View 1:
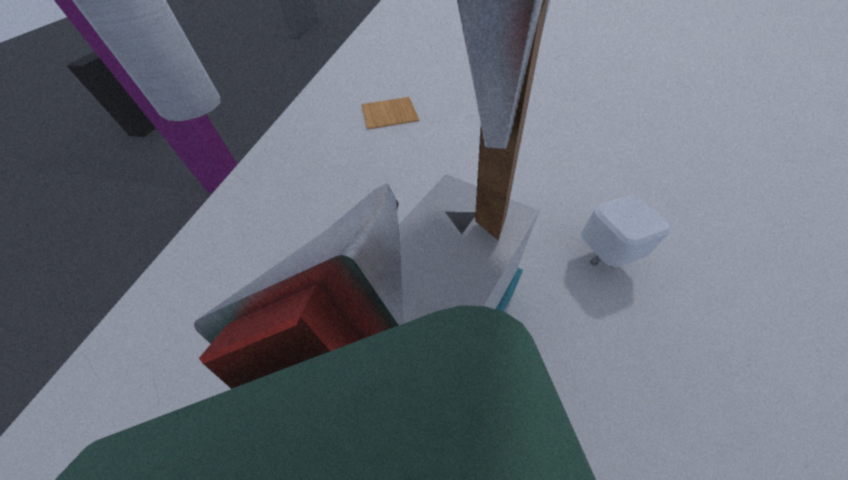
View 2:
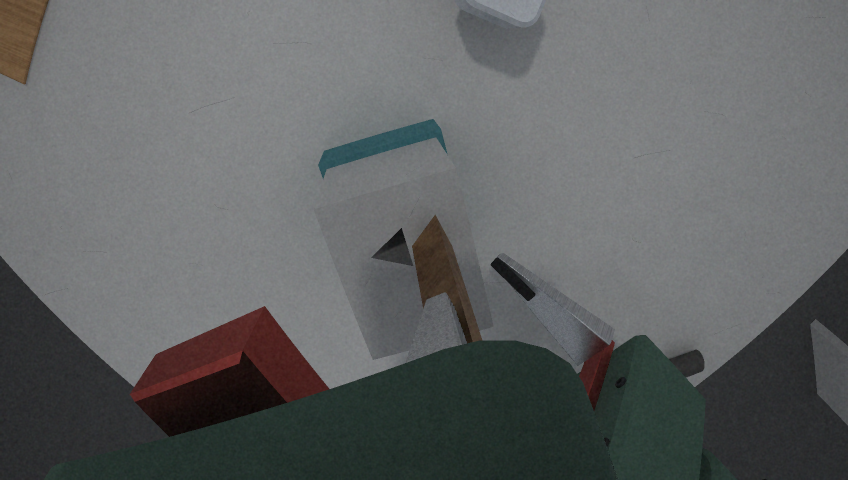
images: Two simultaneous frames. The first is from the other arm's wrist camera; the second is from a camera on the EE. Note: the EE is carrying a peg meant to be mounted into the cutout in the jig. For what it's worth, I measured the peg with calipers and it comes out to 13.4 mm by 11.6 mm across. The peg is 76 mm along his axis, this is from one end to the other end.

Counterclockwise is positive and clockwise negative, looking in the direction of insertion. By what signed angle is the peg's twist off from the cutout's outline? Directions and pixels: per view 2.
+12°

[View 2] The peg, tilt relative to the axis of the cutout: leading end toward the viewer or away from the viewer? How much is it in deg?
Toward, 6 degrees

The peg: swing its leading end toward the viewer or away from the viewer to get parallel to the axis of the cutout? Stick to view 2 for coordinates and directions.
Away

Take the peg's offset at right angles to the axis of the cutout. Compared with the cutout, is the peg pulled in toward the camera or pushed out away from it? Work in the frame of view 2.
Pulled in

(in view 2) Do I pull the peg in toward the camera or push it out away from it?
Push it out away from the camera, 3 mm.

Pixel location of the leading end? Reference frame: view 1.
x=493, y=225

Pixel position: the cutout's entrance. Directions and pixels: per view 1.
x=461, y=219

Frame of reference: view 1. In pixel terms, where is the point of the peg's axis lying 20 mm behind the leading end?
x=498, y=191

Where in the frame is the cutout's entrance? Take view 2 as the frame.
x=395, y=250

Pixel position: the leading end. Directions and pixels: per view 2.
x=433, y=235

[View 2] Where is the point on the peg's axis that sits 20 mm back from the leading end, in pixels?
x=442, y=269

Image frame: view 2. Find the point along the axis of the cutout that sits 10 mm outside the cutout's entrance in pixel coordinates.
x=397, y=264

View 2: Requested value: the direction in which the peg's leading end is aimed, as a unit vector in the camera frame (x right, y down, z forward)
[-0.11, -0.49, 0.87]

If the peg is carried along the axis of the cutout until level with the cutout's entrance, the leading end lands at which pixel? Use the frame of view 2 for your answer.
x=432, y=233

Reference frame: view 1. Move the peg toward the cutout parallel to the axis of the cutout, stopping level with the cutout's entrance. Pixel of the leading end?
x=492, y=228

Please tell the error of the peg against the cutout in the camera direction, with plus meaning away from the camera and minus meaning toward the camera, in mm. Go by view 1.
-3 mm

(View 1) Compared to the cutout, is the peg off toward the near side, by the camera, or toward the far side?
Toward the near side, 3 mm.
